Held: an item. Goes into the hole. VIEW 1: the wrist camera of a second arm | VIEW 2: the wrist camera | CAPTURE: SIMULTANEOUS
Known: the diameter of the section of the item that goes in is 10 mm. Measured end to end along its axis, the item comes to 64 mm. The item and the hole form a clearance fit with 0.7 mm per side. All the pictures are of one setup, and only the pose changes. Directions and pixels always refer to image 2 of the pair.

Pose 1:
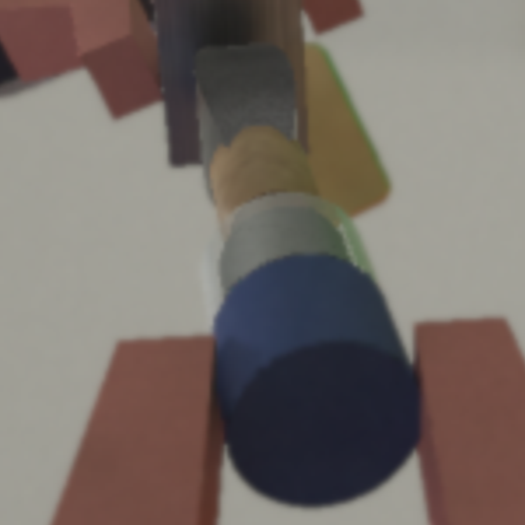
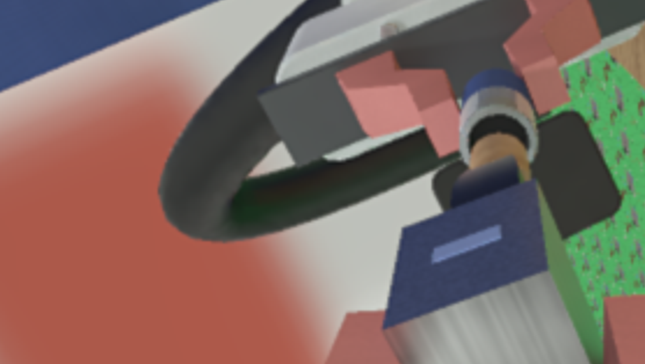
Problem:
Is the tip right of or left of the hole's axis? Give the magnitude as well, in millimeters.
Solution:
0.0 mm

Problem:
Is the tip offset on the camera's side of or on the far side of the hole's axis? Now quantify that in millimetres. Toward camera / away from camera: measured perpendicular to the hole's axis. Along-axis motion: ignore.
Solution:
0.0 mm

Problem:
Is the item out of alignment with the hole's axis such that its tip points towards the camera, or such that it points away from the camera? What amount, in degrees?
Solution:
0°

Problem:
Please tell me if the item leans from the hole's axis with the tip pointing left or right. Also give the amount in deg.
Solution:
0°
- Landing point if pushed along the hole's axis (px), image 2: [498, 143]

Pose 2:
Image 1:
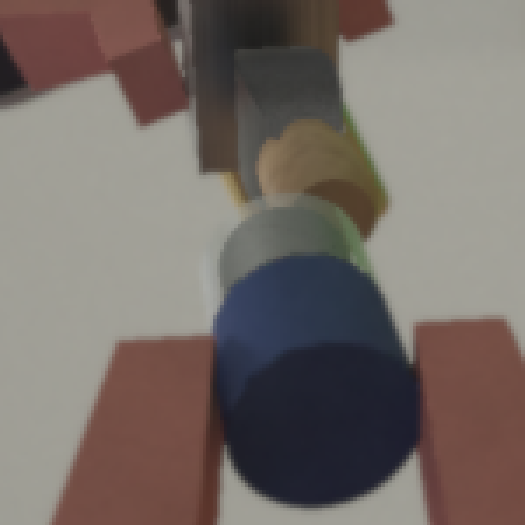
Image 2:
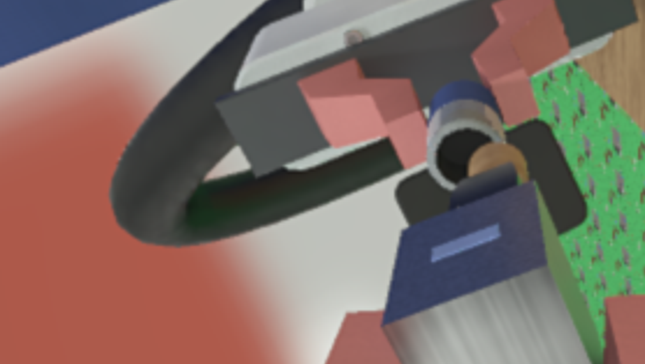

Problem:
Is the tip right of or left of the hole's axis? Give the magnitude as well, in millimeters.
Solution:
Right, 5.2 mm

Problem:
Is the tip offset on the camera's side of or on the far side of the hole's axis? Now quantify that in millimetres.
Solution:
Far side, 0.6 mm

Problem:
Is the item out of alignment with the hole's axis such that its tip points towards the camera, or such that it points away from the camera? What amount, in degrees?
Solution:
Away, 2°

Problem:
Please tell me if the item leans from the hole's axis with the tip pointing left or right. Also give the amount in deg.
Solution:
Right, 2°
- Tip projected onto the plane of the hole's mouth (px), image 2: [496, 158]

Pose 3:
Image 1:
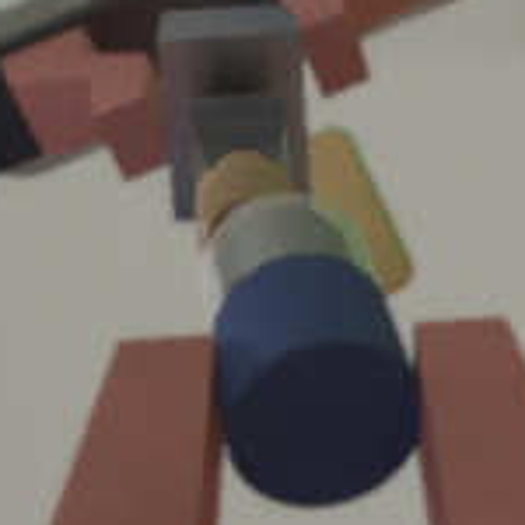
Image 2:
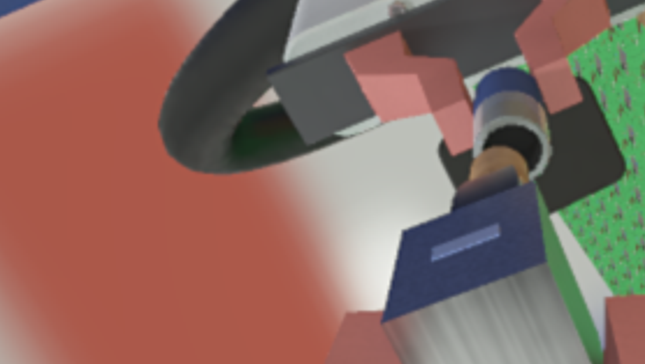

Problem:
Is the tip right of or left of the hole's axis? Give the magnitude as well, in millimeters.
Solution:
Left, 2.5 mm

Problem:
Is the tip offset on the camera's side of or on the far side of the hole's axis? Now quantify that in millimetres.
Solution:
Camera's side, 0.7 mm

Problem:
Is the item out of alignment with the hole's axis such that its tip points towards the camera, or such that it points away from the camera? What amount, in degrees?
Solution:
Away, 9°
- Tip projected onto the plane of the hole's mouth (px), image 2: [498, 149]

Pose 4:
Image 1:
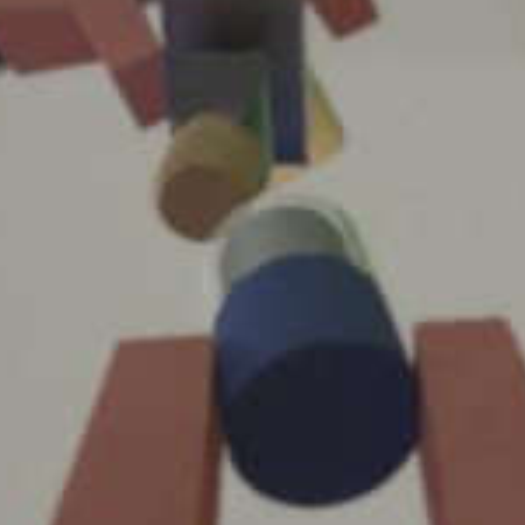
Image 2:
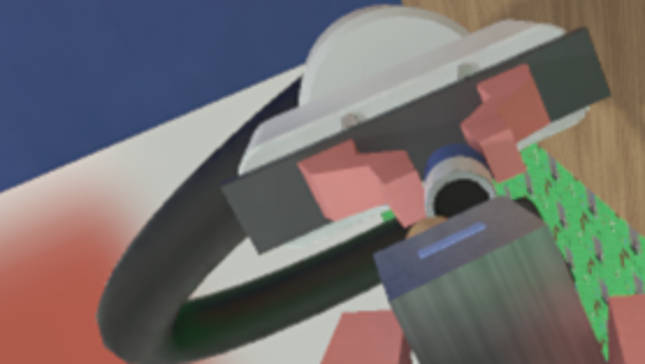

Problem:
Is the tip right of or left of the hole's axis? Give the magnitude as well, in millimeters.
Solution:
Left, 6.0 mm

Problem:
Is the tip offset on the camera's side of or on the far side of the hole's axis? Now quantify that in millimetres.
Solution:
Far side, 1.7 mm

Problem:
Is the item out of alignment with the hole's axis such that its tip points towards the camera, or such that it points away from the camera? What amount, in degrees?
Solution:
Away, 7°

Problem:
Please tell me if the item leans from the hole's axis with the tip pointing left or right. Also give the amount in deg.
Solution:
Left, 7°
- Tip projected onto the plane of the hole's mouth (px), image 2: [432, 218]

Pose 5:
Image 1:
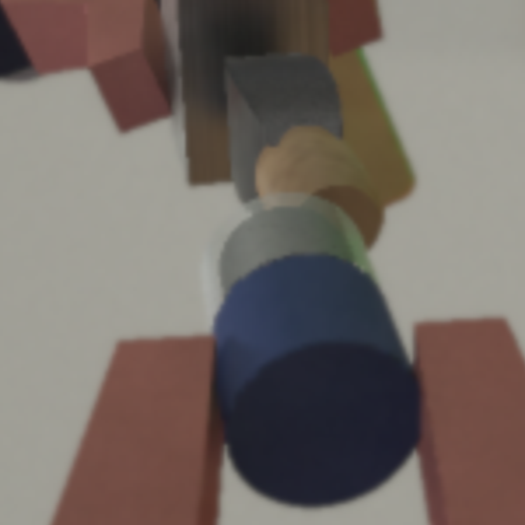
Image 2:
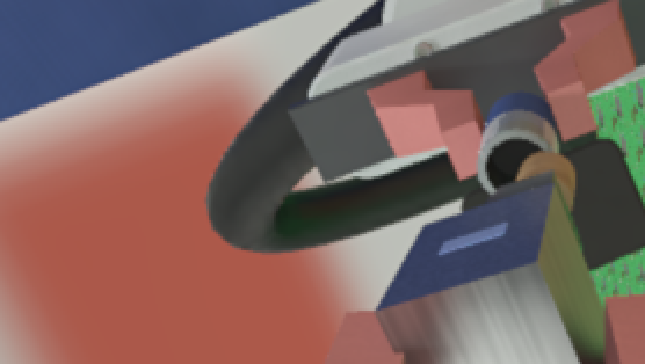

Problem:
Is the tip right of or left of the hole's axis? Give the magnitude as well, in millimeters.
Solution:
Right, 5.5 mm

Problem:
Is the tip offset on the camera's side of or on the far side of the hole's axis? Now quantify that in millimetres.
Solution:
Far side, 0.7 mm

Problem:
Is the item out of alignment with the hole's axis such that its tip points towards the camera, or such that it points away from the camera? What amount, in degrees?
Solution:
Away, 2°

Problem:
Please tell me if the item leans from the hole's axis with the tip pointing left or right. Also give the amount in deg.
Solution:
Right, 5°
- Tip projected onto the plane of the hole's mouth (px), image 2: [548, 173]
